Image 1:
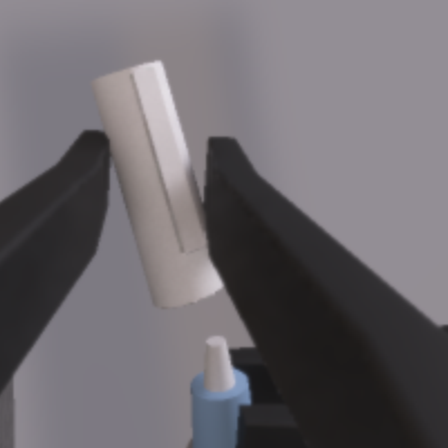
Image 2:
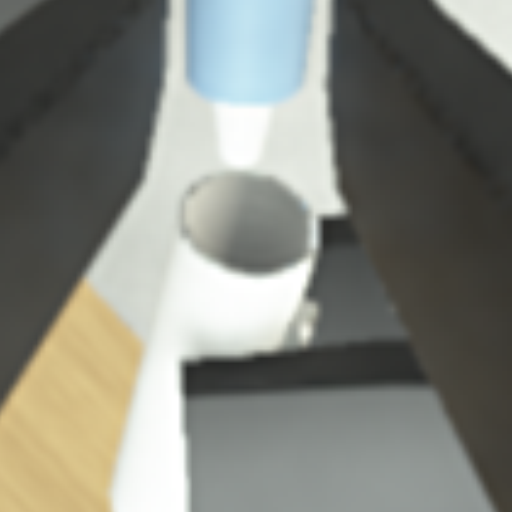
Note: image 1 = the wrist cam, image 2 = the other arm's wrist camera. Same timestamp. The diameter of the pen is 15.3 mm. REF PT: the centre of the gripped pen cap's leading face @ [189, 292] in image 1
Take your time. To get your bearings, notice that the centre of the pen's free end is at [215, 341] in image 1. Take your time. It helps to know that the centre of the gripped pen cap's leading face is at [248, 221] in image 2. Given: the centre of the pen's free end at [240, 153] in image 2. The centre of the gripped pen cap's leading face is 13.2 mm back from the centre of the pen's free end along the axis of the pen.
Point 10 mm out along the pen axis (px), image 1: [212, 300]
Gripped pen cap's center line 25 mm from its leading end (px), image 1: [159, 189]
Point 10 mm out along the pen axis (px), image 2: [235, 226]
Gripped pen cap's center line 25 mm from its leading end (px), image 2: [211, 355]
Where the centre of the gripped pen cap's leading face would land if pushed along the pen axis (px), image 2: [254, 128]
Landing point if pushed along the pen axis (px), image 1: [194, 347]

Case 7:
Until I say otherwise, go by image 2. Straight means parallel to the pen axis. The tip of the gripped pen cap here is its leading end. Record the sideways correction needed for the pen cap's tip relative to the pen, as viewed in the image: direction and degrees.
Left, 8.6°

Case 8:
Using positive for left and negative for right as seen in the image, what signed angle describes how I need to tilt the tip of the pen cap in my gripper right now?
8.6°

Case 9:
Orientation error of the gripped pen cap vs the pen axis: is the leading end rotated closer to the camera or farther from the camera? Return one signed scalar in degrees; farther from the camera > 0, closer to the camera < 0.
-10.9

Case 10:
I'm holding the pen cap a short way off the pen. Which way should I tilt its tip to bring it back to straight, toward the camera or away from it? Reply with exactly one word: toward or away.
away

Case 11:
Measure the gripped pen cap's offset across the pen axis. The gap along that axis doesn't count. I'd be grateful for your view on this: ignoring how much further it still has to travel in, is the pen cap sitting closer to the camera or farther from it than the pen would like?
farther

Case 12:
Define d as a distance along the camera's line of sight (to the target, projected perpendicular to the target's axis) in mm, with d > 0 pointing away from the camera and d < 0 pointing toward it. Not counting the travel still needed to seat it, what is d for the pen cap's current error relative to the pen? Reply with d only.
5.4

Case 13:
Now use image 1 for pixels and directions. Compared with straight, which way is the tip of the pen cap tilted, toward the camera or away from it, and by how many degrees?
Toward the camera, 7.5°

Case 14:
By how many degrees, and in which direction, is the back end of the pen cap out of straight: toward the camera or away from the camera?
7.5°, away from the camera
